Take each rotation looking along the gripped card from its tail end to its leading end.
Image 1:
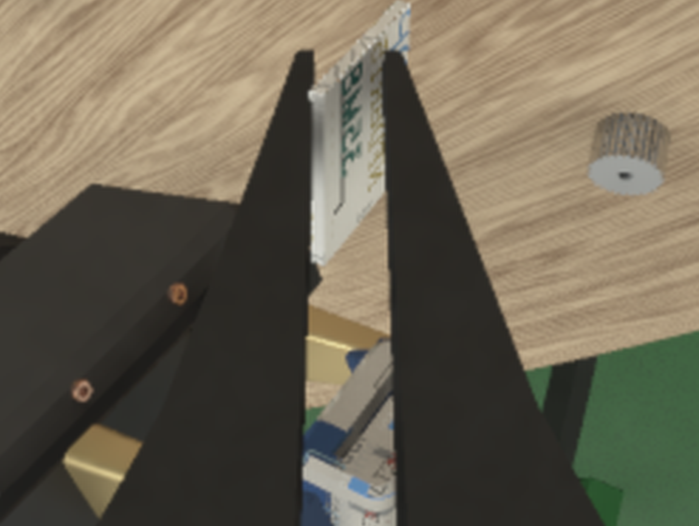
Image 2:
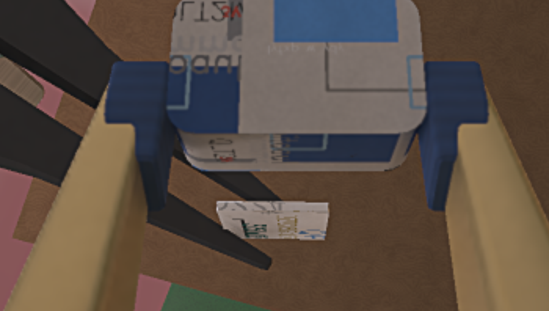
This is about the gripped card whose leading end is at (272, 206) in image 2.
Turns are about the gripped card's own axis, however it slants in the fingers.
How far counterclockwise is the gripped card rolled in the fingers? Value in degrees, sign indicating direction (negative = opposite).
-29.8
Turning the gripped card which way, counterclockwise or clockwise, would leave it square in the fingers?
Counterclockwise
